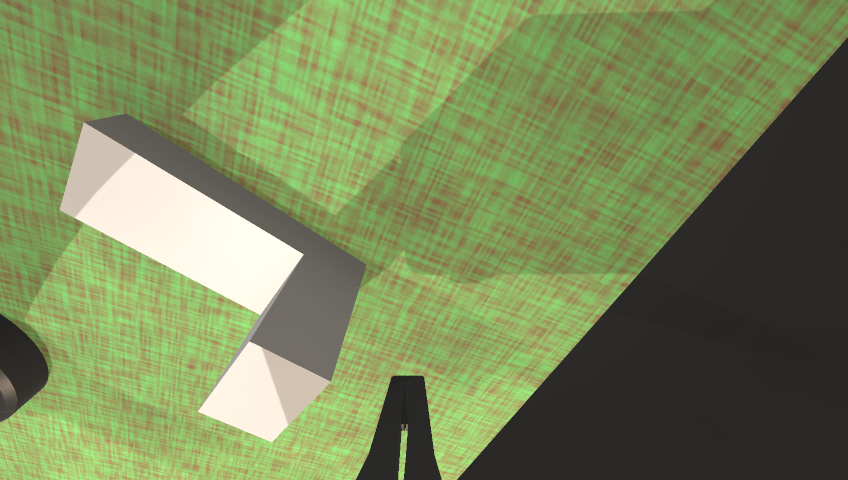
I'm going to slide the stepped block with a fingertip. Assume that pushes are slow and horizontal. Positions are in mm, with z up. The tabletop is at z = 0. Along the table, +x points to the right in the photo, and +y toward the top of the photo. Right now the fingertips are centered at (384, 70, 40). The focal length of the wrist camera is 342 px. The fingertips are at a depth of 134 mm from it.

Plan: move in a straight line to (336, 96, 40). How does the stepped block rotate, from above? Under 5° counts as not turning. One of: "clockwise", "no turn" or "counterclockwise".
no turn

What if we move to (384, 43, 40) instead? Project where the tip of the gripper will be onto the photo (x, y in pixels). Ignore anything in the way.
(409, 421)

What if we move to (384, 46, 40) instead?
(409, 416)

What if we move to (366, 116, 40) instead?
(351, 282)

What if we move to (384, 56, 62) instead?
(405, 455)

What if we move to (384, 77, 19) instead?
(410, 328)

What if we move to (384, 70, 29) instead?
(409, 355)
